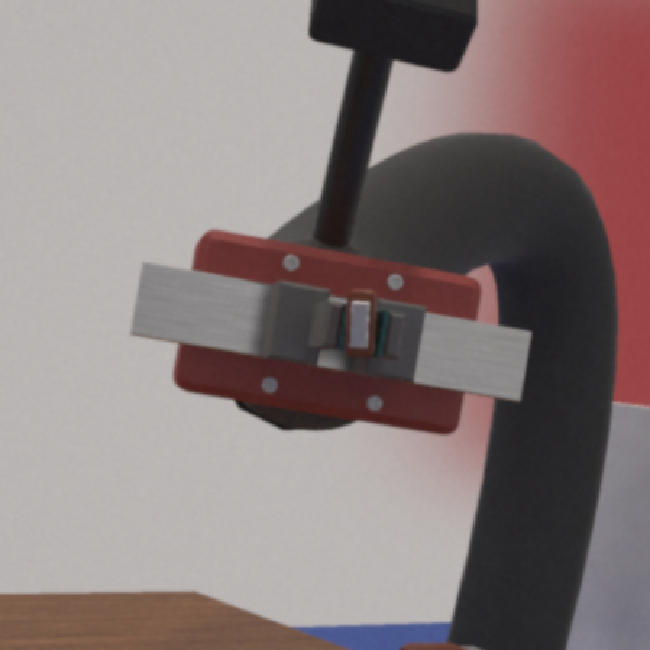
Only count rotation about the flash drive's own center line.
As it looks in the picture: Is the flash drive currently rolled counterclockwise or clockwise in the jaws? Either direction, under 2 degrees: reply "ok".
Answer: counterclockwise
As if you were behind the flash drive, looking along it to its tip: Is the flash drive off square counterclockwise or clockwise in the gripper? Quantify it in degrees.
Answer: 8 degrees clockwise
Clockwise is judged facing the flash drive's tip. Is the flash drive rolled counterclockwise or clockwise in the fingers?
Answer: counterclockwise
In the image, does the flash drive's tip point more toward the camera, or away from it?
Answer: toward
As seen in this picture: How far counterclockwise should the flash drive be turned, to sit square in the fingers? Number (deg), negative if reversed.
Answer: -8
